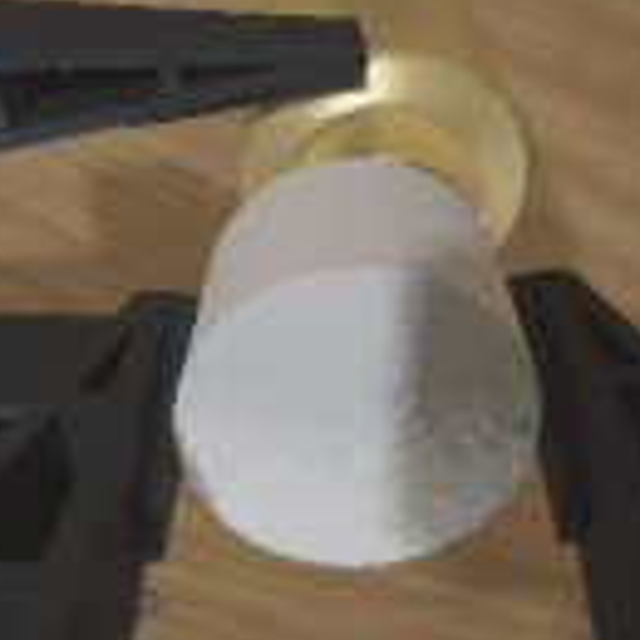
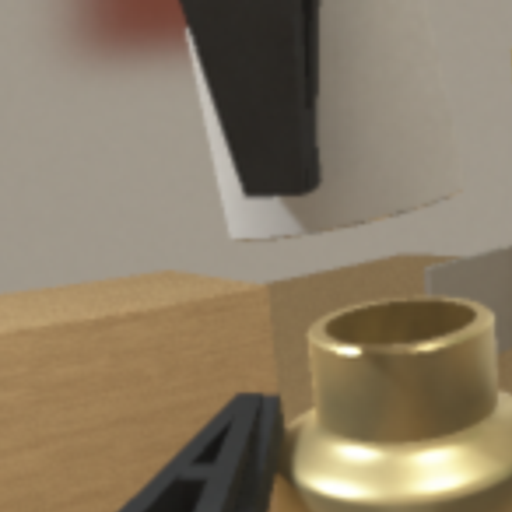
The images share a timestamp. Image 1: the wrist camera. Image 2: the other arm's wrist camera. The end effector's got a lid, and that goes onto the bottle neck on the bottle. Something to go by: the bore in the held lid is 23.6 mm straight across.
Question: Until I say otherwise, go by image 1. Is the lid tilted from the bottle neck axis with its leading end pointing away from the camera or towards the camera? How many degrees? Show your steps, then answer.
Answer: Leading end at [354, 292]
20 mm back along its center line: [357, 405]
If it were straight, that would be at [358, 429]
The difference has a component of 22.7 px towards the camera
At about 9.96 px/mm, that's 22.7 / 9.96 = 2.3 mm
Its back end leans asin(2.3 / 20) = 7° that way, so its leading end points away from the camera
Answer: 7° away

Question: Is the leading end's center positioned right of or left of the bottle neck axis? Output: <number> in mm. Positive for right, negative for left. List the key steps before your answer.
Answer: Leading end at [354, 292], bottle neck at [390, 249]
Gap along the axis ≈ 13.9 mm
Pushed straight on, it lands at [351, 220]
Its miss has a component of 36.8 px left
Scale that way ≈ 9.76 px/mm
Offset = 36.8 / 9.76 = 3.8 mm
Answer: -3.8

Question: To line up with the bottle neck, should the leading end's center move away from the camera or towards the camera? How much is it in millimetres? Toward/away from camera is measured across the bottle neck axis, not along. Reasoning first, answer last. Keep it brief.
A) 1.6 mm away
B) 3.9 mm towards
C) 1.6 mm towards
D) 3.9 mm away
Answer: Image 1: leading end at [354, 292], bottle neck at [390, 249]
Image 2: leading end at [348, 212], bottle neck at [400, 320]
Let g be the gap along the axis, d the offset away from image 1's camera, and s the offset to the right in image 1
s ≈ -3.8 mm
In image 1 it looks 3.6 mm out along the axis: 0.51 g + 0.86 d + 0.03 s = 3.6
In image 2 it looks 12.5 mm out along the axis: 0.96 g - 0.06 d + 0.27 s = 12.5
Solving: g = 13.8 mm, d = -3.9 mm
Answer: D
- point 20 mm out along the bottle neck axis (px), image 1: [401, 361]
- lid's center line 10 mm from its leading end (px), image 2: [329, 123]
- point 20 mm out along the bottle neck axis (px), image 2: [384, 150]
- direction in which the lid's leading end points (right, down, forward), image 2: [0.21, 0.97, -0.07]
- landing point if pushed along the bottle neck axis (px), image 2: [359, 331]

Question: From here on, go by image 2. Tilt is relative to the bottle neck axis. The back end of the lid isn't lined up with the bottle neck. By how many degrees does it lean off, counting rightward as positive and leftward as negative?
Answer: -6°

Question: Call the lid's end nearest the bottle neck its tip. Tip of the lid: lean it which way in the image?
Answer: Left
